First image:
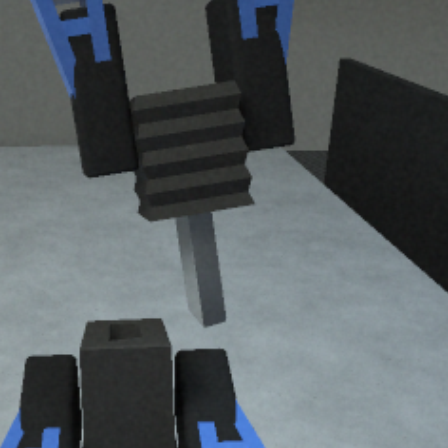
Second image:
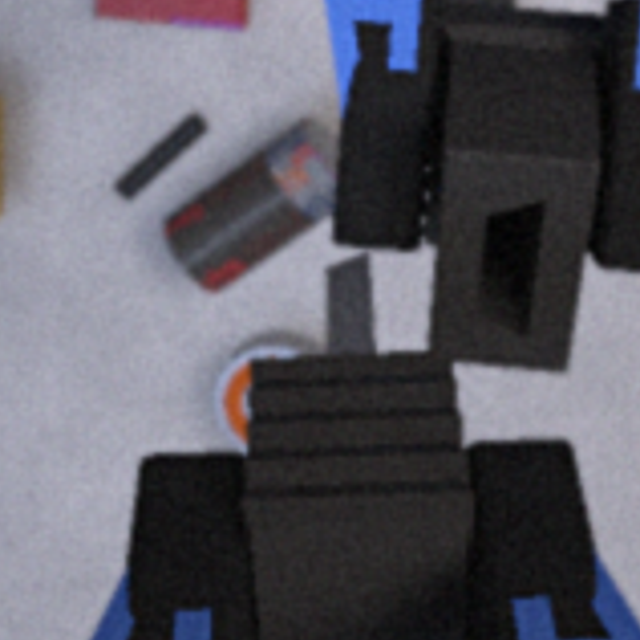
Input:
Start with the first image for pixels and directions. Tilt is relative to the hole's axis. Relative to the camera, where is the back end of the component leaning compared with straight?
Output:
Toward the camera

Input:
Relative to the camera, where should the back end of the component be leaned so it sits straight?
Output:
Away from the camera

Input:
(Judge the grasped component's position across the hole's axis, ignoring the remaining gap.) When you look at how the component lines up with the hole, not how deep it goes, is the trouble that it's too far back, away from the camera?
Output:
Yes

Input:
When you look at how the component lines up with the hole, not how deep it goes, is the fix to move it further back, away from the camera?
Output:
No

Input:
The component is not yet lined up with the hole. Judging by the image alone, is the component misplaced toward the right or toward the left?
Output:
Toward the right

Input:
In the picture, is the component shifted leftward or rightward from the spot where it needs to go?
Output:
It's shifted rightward.

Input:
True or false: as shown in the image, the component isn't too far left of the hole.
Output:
True

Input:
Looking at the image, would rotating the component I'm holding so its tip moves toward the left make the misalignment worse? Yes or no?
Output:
No
